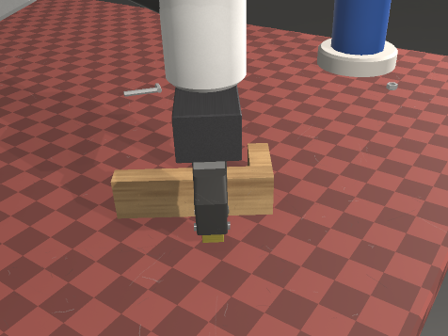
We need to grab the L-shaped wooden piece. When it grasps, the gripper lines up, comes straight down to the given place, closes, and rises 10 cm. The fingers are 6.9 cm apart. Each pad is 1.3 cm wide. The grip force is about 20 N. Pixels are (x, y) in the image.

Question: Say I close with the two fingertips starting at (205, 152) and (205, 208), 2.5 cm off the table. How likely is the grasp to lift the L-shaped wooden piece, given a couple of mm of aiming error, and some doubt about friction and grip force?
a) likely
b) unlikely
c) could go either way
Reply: a
